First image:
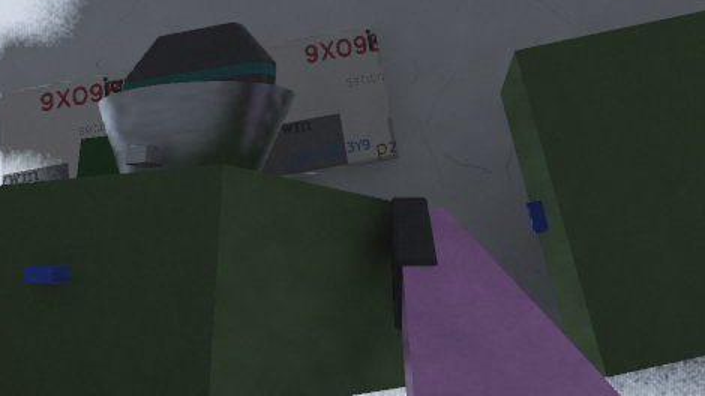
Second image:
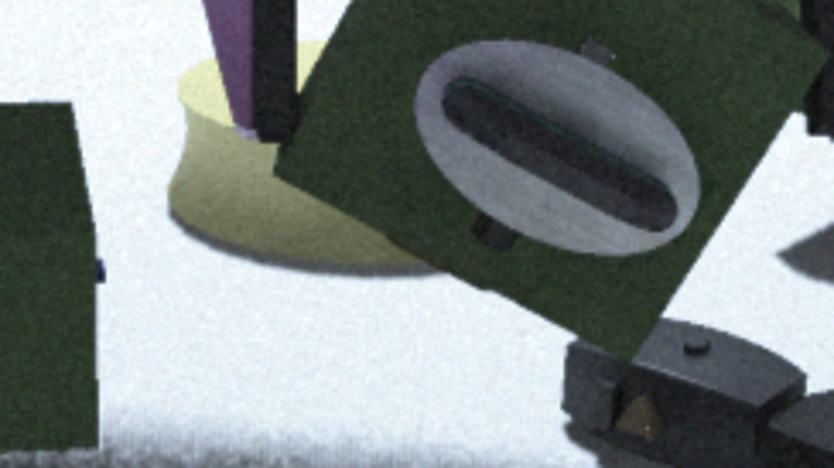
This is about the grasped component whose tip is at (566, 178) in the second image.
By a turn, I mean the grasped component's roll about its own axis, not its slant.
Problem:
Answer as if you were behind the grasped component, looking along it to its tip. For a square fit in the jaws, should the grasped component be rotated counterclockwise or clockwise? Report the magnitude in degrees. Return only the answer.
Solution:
clockwise, 30°
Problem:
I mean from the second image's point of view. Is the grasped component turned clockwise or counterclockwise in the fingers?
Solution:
clockwise
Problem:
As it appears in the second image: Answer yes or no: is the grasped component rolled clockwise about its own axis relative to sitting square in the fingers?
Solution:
yes
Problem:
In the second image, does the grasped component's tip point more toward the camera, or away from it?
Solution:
toward
